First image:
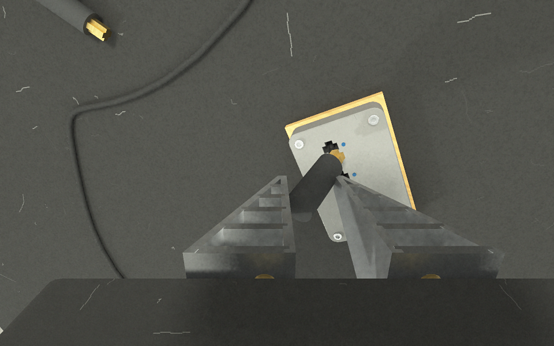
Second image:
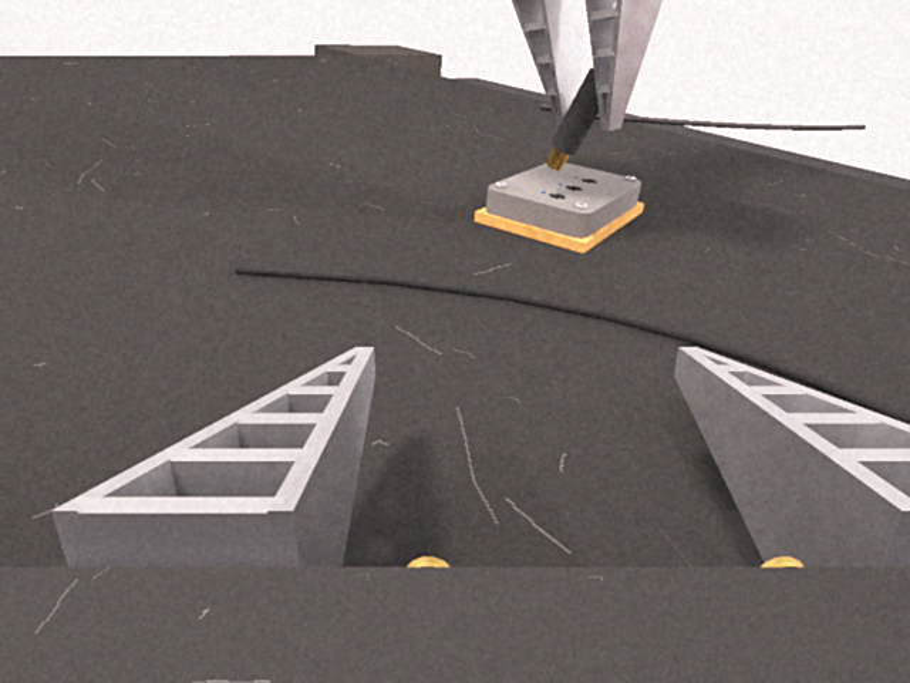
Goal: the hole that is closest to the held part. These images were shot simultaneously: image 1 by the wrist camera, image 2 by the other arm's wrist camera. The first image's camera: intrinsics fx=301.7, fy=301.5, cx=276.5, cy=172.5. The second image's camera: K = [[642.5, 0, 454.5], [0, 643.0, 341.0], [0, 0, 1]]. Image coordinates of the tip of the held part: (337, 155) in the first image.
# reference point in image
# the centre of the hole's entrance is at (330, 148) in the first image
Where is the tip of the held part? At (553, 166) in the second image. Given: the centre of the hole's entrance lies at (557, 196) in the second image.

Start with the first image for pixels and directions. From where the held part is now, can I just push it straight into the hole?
No. Tilt the held part's rear end 19 deg to the right and 9 deg toward the viewer, pivoting on its tip. Move the held part 3.8 mm to the left and 1.7 mm away from the viewer. Then slide it straight in.
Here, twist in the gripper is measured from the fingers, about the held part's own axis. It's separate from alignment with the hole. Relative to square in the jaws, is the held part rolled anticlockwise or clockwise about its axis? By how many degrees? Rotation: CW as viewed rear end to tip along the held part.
29 deg anticlockwise
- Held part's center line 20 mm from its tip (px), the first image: (320, 178)
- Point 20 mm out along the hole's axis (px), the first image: (328, 165)
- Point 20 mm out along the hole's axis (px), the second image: (565, 149)
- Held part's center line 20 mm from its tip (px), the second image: (576, 124)
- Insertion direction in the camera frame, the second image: [-0.09, 0.87, 0.49]
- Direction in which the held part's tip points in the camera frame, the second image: [-0.38, 0.70, 0.61]
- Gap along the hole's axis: 11.9 mm
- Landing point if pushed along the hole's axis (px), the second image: (548, 193)
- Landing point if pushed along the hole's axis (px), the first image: (338, 145)
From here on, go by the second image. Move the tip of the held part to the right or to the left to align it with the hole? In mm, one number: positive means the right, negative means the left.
3.8
